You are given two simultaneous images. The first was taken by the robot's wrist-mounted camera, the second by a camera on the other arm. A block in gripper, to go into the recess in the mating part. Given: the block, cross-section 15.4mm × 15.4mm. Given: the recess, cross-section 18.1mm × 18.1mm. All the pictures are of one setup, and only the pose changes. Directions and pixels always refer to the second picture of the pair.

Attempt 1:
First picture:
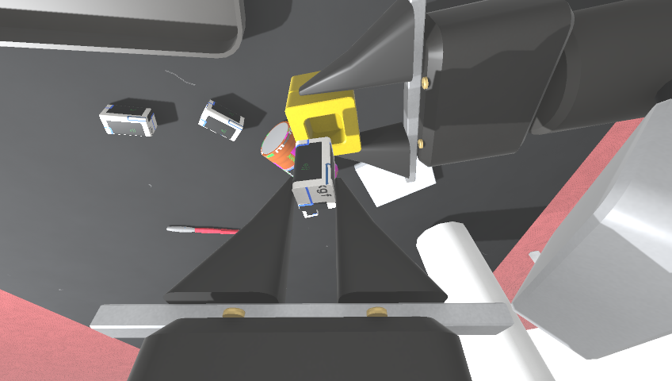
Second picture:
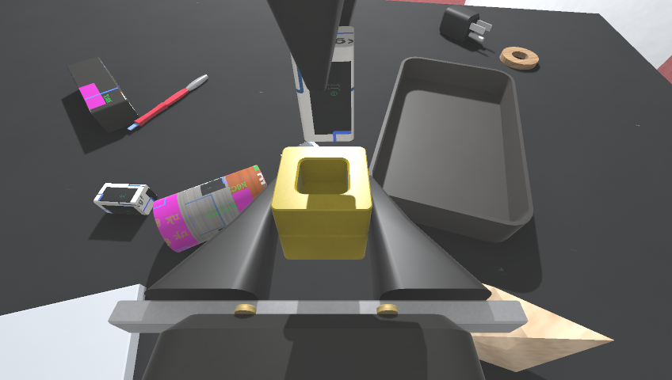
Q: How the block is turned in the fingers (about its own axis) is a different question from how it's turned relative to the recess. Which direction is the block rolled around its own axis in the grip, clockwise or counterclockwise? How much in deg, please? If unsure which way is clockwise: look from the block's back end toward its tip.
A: 10° counterclockwise

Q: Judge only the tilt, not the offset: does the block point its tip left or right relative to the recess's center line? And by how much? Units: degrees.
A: 3° right

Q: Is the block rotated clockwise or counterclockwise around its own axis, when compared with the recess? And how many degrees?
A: 3° clockwise

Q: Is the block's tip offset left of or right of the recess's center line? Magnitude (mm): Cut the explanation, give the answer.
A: 3.0 mm right

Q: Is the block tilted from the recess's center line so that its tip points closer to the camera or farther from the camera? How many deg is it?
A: 0°
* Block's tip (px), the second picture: [330, 127]
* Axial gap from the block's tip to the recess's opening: 17.4 mm

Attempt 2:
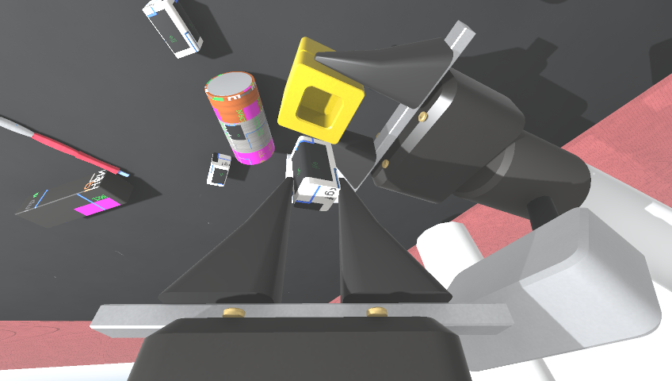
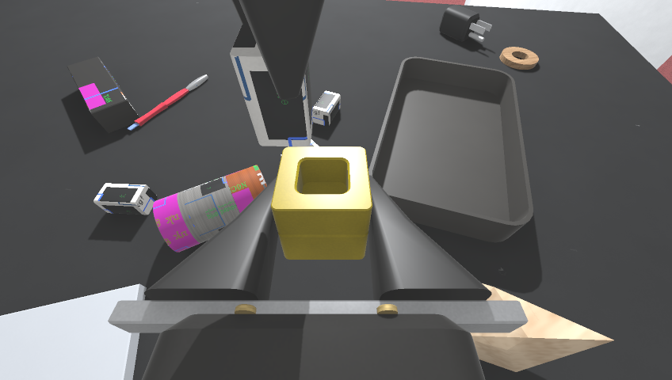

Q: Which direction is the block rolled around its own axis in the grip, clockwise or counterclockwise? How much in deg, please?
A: 23° clockwise

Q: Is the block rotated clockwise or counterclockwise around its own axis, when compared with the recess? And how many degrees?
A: 0°

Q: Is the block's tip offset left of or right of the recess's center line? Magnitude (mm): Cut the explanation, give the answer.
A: 10.3 mm left

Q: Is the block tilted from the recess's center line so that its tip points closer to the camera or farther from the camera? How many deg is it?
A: 9° farther
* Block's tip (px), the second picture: [287, 128]
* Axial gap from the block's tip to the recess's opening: 19.8 mm
